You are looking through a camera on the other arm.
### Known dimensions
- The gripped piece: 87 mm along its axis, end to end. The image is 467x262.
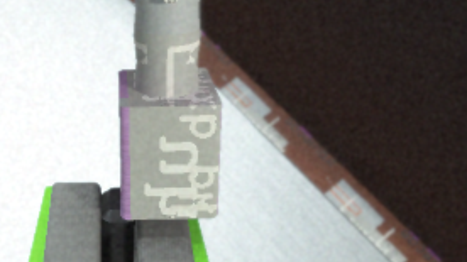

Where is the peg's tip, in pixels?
(117, 198)
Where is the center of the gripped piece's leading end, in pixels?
(165, 192)
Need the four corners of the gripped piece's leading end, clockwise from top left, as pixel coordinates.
(119, 169), (203, 167), (218, 219), (121, 221)
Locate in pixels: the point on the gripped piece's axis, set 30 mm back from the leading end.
(166, 49)
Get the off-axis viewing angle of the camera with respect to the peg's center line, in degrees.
53°
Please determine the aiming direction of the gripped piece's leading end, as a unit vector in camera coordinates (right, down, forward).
[0.02, 0.93, 0.37]
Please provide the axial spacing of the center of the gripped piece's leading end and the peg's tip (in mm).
2.0 mm
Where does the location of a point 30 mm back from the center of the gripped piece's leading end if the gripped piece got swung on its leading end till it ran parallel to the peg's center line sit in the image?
(172, 57)
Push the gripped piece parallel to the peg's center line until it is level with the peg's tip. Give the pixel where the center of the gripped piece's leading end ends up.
(165, 200)
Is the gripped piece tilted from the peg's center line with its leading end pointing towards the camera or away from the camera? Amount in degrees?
Towards, 9°
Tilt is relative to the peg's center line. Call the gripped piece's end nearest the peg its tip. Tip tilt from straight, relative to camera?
9° toward the camera.
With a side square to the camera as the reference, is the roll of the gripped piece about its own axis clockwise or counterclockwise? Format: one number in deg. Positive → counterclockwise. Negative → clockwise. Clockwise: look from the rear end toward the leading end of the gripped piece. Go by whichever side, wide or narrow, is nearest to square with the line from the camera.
5
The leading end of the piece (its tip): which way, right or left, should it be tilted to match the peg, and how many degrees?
Left, 2°
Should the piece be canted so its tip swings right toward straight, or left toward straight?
Left
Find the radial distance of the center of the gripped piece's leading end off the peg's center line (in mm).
9.7 mm
